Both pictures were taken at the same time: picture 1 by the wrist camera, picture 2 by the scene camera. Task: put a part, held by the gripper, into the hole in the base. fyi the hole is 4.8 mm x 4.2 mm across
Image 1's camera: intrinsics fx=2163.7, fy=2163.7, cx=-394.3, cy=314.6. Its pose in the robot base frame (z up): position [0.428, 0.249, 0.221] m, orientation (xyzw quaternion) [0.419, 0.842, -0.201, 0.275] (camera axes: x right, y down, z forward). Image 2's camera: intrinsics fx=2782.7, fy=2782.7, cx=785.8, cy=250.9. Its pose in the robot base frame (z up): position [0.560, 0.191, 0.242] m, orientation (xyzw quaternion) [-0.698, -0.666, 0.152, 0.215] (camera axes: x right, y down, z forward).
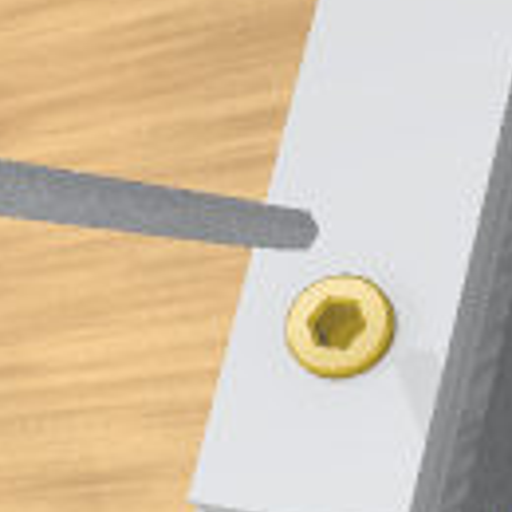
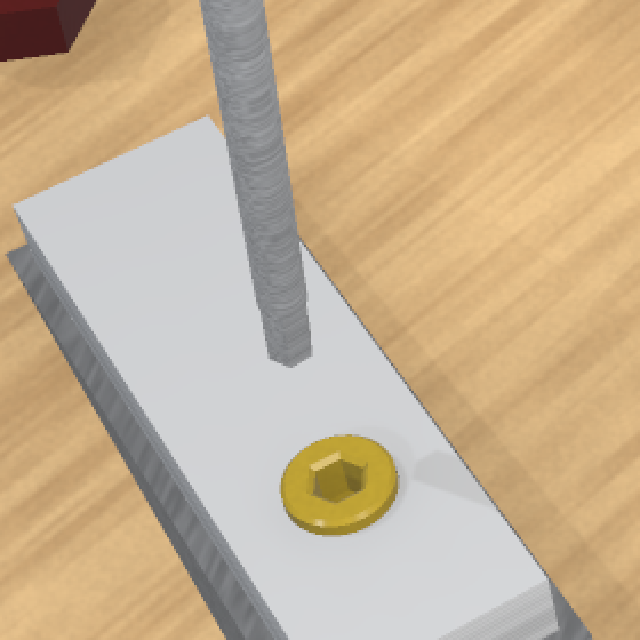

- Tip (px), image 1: (299, 231)
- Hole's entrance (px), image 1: (336, 322)
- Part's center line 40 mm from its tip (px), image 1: (76, 198)
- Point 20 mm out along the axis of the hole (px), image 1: (262, 242)
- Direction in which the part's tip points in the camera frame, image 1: [0.66, 0.03, 0.75]
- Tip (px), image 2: (290, 347)
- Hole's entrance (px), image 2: (337, 477)
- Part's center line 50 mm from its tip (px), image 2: (240, 50)
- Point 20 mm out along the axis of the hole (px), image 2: (292, 325)
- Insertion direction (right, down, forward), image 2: [0.06, 0.68, 0.73]
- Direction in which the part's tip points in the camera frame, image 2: [-0.09, 0.43, 0.90]
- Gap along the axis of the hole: 13.6 mm
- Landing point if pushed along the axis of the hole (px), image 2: (320, 448)
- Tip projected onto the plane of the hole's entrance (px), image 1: (347, 286)
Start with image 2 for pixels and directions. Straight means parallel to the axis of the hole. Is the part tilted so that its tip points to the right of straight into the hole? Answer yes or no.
no
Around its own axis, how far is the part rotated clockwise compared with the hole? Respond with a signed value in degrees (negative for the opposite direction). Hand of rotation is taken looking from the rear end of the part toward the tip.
-5
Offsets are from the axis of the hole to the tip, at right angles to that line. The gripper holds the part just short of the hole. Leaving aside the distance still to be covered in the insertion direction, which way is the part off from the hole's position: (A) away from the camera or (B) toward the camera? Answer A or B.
A
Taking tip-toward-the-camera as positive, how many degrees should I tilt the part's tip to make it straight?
19 degrees
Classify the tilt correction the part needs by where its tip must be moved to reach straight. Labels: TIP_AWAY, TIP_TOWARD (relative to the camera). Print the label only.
TIP_TOWARD
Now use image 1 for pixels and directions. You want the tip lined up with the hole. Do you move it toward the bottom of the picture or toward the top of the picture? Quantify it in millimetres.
Down, 3.4 mm
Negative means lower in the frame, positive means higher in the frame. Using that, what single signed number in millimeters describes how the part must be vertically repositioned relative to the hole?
-3.4 mm
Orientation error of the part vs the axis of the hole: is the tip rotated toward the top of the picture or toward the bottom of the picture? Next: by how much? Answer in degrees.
Up, 17°
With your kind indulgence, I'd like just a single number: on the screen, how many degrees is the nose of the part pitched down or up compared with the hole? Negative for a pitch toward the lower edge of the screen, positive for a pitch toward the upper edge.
+17°
